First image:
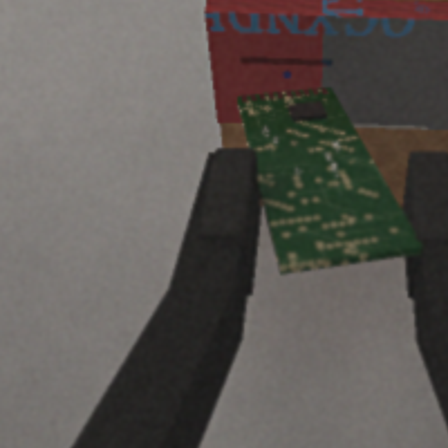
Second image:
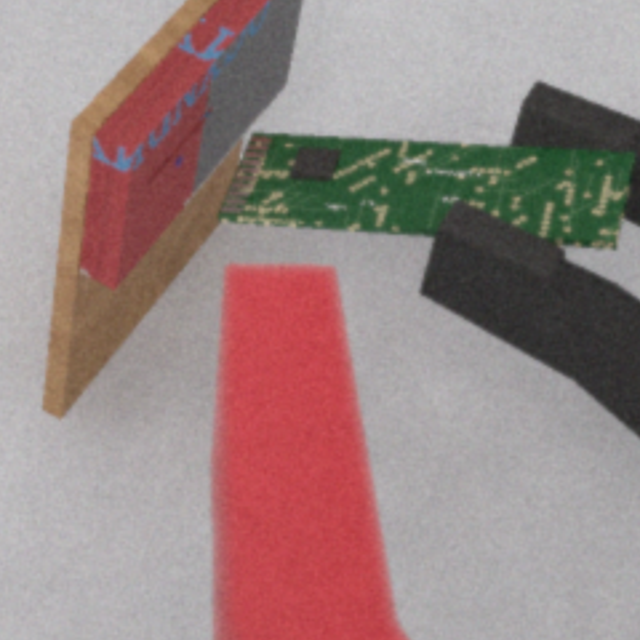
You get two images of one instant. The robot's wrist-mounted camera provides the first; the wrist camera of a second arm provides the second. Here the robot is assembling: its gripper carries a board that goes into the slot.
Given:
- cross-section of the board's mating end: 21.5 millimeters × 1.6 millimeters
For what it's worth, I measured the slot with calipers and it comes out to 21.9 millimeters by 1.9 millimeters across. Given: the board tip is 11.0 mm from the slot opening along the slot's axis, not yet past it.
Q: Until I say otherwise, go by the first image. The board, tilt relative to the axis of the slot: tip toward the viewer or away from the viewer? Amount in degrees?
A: away, 19°
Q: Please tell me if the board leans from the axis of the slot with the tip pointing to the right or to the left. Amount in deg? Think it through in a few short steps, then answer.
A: Tip at [284, 94]
50 mm back along its center line: [330, 207]
If it were straight, that would be at [267, 276]
The difference has a component of 54.4 px to the right
At about 5.84 px/mm, that's 54.4 / 5.84 = 9.3 mm
Its back end leans asin(9.3 / 50) = 11° that way, so its tip points to the left
=> left, 11°
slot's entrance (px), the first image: [286, 61]
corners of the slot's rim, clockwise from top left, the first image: [240, 56], [333, 59], [332, 66], [241, 63]
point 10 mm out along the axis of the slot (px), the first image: [284, 88]
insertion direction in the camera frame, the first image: [0.01, -0.71, 0.70]
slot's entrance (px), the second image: [180, 145]
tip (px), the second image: [235, 176]
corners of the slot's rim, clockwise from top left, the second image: [212, 105], [211, 113], [147, 186], [148, 178]
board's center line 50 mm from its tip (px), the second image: [529, 194]
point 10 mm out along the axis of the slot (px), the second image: [231, 170]
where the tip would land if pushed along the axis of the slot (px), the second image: [180, 148]
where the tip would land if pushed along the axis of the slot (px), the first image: [287, 64]
